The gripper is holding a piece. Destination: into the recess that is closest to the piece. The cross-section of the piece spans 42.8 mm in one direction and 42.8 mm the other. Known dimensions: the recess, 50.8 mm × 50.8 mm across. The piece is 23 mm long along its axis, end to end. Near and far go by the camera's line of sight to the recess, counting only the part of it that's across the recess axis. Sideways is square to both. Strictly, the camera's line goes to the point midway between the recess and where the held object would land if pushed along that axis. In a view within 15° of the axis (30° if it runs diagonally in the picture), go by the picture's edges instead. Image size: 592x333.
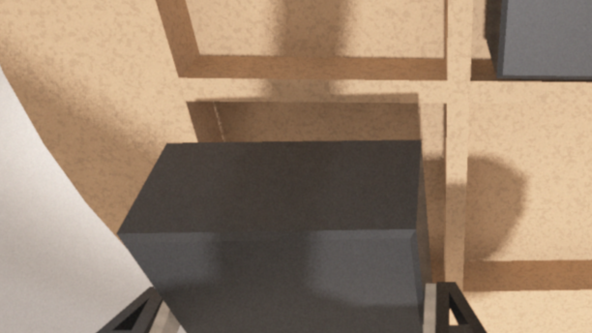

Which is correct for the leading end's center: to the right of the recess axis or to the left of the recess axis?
Left
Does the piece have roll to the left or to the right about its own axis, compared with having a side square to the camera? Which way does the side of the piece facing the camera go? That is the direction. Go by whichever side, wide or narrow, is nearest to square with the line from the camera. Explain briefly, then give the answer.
Across its leading end, its midline runs from [217, 227] to [423, 224]
Square to the camera, that would run from [211, 202] to [420, 247]
So it's rolled about 20° to the left
So: Left
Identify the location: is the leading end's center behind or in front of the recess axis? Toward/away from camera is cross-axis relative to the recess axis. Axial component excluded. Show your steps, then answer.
Leading end at [321, 226], recess at [333, 210]
Gap along the axis ≈ 14.2 mm
Pushed straight in, it lands at [330, 189]
Its miss has a component of 19.6 px toward the viewer
Scale that way ≈ 3.74 px/mm
Offset = 19.6 / 3.74 = 5.2 mm
So: In front
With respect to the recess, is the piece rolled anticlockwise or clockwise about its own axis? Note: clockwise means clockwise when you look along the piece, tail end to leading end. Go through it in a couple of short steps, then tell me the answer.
Across its leading end, its midline runs from [217, 227] to [423, 224]
Matched to the recess, that would run from [216, 224] to [423, 227]
So it's rolled about 2° anticlockwise
So: Anticlockwise
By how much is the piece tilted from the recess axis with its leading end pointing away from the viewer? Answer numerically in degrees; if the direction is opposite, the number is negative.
-11
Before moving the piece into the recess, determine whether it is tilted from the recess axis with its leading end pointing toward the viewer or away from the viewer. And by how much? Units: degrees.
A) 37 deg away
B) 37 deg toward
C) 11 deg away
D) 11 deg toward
D
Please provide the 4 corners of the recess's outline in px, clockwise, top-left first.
[185, 101], [446, 103], [445, 292], [243, 295]
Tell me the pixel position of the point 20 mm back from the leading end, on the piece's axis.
[303, 307]
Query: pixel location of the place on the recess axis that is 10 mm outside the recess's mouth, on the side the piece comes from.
[327, 236]
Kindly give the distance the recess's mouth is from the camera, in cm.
12.7 cm
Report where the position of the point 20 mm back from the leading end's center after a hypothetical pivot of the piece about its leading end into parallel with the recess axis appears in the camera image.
[303, 293]
